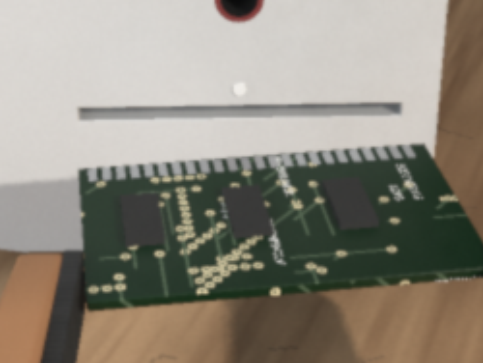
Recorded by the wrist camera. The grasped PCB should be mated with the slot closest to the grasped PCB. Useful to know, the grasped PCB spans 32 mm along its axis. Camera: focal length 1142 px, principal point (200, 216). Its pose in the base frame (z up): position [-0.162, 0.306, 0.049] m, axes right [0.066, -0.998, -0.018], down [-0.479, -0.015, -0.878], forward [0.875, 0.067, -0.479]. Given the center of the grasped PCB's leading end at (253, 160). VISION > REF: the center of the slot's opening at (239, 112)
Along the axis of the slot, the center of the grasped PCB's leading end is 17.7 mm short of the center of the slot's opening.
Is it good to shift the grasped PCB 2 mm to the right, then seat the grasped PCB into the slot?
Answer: No. That move goes the wrong way. Swing the grasped PCB's tail end 7 degrees to the left and 4 degrees toward the viewer, pivoting on its leading end. Move the grasped PCB 2 mm to the left. Then slide it straight in.
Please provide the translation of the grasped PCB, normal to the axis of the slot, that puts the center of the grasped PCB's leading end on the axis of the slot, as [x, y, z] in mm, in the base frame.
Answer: [-0.1, 1.5, -0.1]
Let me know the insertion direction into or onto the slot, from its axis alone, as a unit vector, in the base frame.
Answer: [1.00, 0.06, 0.00]
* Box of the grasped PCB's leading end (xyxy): [82, 142, 419, 177]
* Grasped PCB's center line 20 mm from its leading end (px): (277, 234)
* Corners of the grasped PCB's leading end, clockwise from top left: (82, 167), (419, 142), (418, 152), (82, 177)
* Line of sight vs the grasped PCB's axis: 31 degrees
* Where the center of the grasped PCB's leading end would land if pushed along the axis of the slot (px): (248, 111)
